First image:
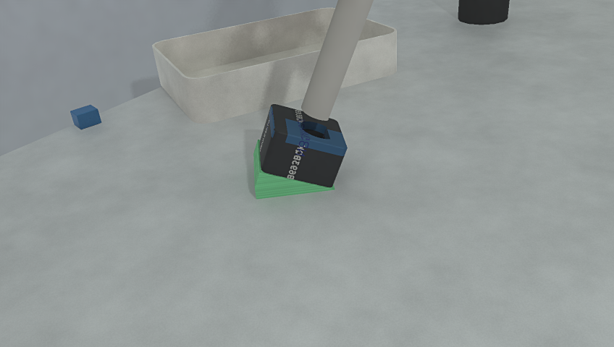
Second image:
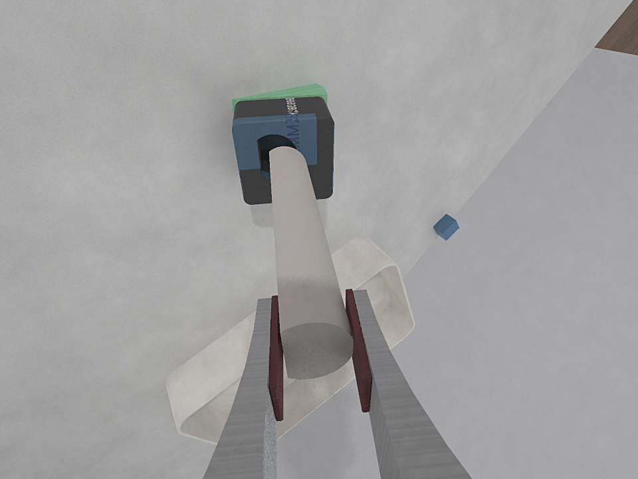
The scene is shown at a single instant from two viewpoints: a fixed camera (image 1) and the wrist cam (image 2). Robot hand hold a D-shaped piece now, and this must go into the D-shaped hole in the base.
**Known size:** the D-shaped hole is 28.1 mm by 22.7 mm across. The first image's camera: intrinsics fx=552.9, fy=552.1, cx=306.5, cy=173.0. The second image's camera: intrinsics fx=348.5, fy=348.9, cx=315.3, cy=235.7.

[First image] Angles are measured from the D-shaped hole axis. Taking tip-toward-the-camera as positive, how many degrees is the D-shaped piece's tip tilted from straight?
-4 degrees
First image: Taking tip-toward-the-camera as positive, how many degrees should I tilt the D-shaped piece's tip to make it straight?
4 degrees
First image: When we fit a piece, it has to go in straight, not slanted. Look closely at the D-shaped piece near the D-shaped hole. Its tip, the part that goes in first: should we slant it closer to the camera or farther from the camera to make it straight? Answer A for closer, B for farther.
A
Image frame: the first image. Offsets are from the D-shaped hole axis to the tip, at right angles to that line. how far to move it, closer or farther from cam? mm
farther, 1.3 mm
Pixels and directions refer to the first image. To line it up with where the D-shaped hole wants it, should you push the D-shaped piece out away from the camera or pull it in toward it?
Push out
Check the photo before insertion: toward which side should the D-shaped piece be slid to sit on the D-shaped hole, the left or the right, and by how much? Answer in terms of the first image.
The right, 4.9 mm
